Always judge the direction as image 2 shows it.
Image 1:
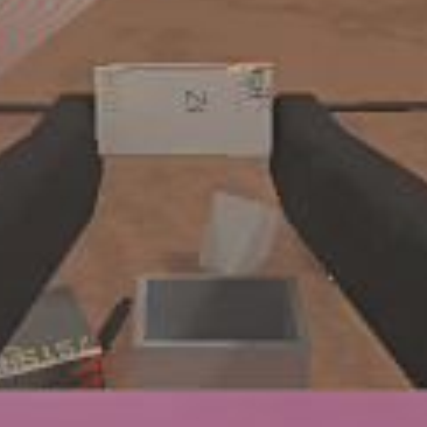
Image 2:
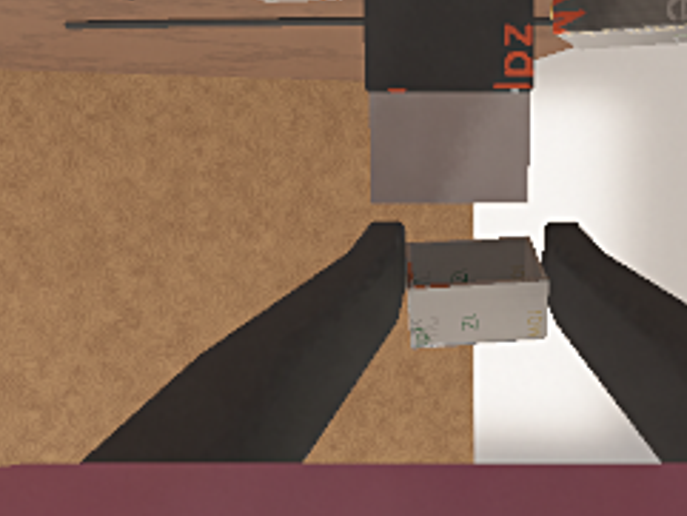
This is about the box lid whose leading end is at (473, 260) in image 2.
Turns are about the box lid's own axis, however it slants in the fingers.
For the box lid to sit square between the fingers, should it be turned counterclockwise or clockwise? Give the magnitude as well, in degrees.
6.2° clockwise
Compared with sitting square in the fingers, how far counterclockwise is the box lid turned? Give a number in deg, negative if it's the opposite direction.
6.2
